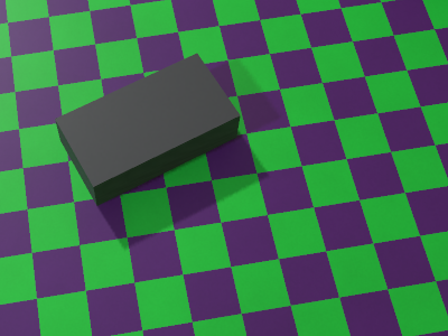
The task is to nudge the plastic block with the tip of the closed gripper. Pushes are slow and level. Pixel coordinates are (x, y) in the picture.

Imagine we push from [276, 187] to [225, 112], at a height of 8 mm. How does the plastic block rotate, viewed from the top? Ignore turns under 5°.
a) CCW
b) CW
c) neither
a

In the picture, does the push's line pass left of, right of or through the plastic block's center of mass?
Right of it

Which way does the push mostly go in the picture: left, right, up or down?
up
